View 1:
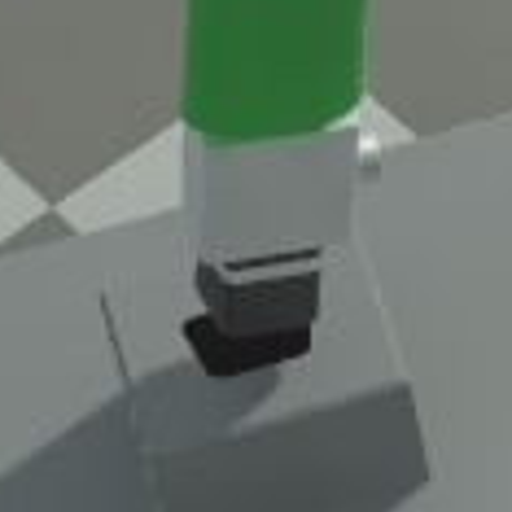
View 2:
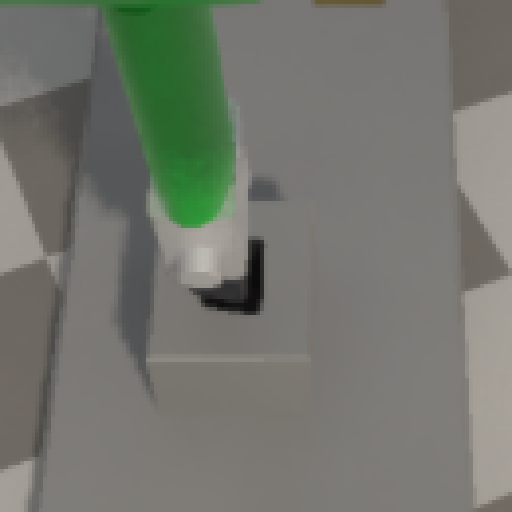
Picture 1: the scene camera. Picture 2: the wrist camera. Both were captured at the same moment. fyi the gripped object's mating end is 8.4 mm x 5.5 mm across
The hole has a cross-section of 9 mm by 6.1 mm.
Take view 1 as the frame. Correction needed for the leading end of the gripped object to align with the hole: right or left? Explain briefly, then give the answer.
Tip at (262, 304), hole at (252, 335)
Gap along the axis ≈ 4.0 mm
Pushed straight in, it lands at (270, 340)
Its miss has a component of 17.2 px right
Scale that way ≈ 14.58 px/mm
Offset = 17.2 / 14.58 = 1.2 mm
=> Left
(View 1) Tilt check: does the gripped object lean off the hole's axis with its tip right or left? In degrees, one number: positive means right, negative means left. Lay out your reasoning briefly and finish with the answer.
Tip at (262, 304)
20 mm back along its center line: (271, 107)
If it were straight, that would be at (217, 119)
The difference has a component of 55.5 px right
At about 15.15 px/mm, that's 55.5 / 15.15 = 3.7 mm
Its rear end leans asin(3.7 / 20) = 11° that way, so its tip points left
=> -11
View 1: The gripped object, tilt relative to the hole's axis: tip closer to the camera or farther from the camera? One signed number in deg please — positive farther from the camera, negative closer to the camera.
-1
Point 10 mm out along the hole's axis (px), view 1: (230, 245)
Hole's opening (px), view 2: (232, 275)
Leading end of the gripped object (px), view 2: (218, 262)
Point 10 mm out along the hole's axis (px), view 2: (223, 214)
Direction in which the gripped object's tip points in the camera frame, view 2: [0.02, 0.32, 0.95]
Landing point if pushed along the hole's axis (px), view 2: (222, 285)
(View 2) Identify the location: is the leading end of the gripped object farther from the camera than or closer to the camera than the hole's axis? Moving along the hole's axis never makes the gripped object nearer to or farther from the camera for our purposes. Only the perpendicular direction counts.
Closer
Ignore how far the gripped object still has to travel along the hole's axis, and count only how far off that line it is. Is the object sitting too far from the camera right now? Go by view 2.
No
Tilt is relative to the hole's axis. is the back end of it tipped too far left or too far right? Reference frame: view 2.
left
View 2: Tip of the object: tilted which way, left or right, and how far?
2° to the right
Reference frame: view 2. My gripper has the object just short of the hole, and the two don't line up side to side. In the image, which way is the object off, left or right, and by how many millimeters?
Left, 1.1 mm
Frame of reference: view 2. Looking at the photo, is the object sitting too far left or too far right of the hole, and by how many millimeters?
Too far left, 1.1 mm
